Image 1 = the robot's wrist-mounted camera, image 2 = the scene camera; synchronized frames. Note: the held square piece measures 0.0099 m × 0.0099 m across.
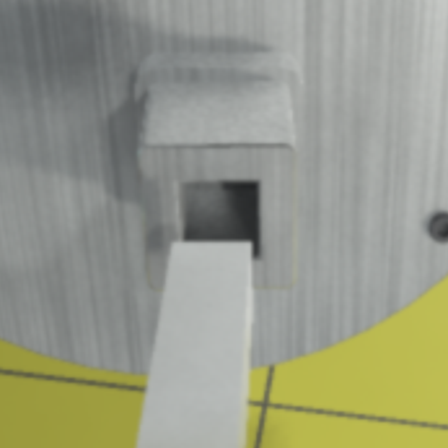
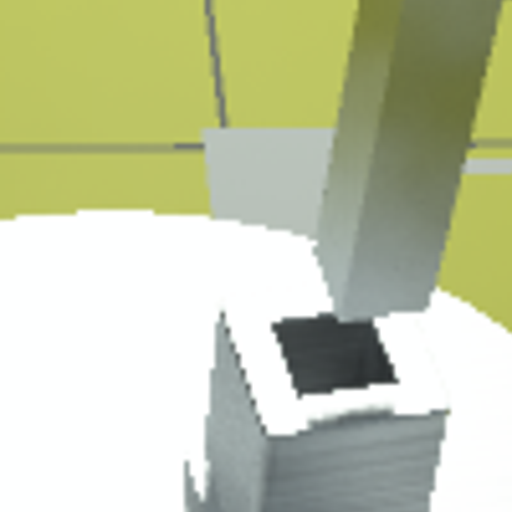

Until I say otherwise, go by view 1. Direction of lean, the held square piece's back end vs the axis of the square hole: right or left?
left
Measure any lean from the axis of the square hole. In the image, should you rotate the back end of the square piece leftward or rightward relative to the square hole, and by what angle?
Rightward, 2°
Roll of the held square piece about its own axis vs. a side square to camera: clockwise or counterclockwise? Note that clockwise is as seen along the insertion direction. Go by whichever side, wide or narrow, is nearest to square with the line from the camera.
counterclockwise
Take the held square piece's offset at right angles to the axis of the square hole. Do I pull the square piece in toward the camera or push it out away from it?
Pull it in toward the camera, 3 mm.
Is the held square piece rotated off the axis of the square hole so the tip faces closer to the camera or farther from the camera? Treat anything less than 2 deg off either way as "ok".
ok
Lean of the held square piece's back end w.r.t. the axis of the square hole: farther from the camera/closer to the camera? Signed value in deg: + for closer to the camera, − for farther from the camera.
-1
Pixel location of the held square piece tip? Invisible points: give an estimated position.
(213, 275)
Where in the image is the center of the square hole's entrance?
(219, 221)
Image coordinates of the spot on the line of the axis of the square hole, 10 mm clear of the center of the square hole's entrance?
(218, 254)
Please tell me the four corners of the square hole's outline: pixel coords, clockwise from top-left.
(176, 183), (258, 181), (260, 258), (181, 259)
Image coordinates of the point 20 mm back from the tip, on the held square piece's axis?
(204, 358)
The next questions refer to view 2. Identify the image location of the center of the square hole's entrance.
(333, 351)
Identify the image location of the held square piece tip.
(370, 285)
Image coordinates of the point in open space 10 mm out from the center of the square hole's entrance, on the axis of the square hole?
(343, 286)
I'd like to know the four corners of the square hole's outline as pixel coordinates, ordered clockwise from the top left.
(271, 322), (367, 308), (397, 381), (298, 396)
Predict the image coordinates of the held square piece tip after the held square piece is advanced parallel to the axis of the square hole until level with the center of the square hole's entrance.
(358, 353)
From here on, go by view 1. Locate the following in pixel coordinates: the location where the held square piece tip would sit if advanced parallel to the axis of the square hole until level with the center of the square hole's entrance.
(214, 239)
